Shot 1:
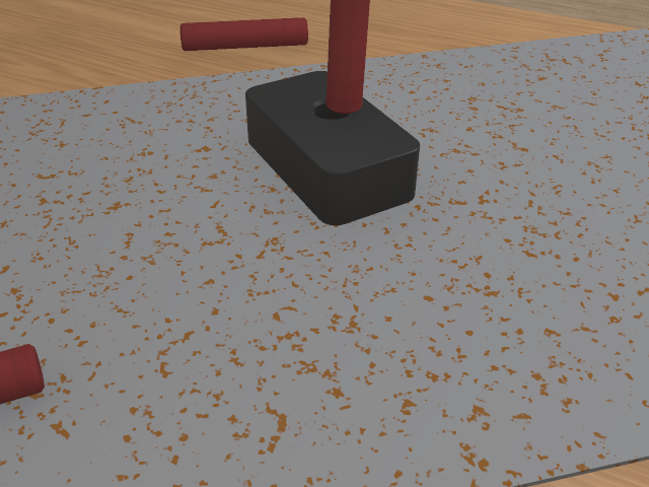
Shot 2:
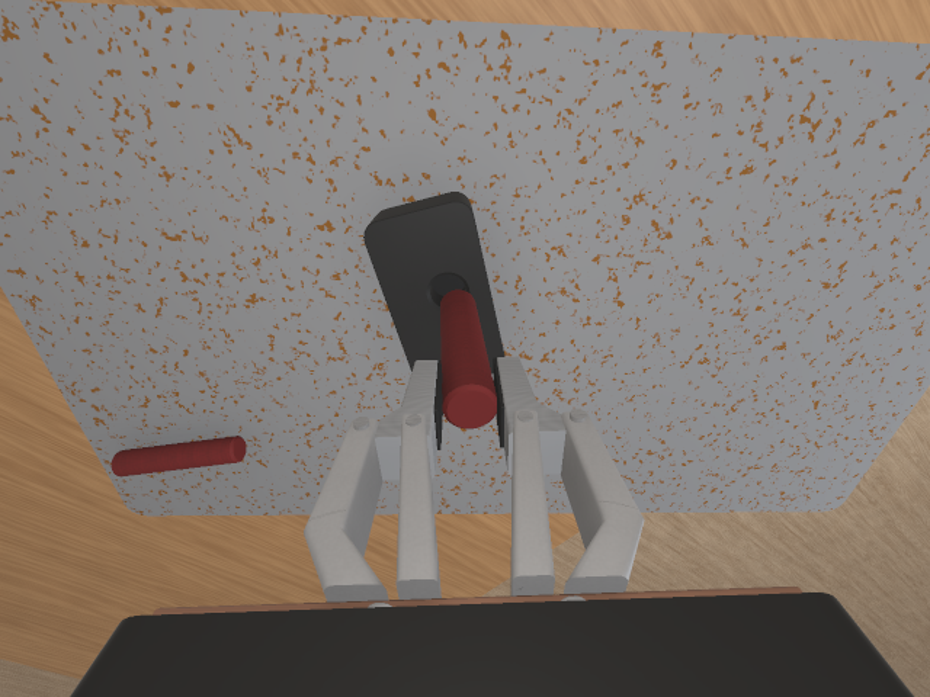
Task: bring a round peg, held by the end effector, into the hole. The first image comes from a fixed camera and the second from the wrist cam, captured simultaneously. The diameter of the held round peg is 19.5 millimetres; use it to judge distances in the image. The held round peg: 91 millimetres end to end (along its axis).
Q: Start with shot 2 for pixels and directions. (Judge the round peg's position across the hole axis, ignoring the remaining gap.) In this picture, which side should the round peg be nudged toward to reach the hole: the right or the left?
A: It should be nudged toward the left.
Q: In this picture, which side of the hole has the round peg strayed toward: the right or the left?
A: It has strayed toward the right.
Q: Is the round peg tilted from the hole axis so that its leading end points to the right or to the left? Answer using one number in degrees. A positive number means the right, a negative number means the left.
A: -2
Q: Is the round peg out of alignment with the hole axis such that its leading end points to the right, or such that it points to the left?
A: left
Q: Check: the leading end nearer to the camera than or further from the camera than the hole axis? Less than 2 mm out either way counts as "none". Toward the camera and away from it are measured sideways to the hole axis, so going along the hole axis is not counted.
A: further
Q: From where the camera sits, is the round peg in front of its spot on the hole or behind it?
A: behind
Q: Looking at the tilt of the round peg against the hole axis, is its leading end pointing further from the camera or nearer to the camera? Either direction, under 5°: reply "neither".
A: neither
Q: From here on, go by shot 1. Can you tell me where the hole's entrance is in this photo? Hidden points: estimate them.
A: [331, 108]
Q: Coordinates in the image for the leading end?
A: [343, 106]
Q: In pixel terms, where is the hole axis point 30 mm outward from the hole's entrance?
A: [332, 57]
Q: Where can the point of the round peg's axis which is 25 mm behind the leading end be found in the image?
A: [346, 63]
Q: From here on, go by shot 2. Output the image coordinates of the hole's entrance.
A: [448, 292]
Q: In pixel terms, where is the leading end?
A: [457, 305]
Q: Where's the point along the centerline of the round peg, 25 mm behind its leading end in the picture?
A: [460, 325]
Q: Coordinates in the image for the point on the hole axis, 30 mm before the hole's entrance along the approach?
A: [447, 316]
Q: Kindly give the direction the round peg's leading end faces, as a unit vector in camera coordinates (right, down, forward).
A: [-0.06, -0.49, 0.87]
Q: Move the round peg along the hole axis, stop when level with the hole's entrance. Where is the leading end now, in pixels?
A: [457, 303]
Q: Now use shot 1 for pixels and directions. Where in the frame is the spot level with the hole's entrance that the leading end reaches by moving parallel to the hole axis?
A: [343, 112]
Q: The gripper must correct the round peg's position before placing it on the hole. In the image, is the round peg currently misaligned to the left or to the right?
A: To the right
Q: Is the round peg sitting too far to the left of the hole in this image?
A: No
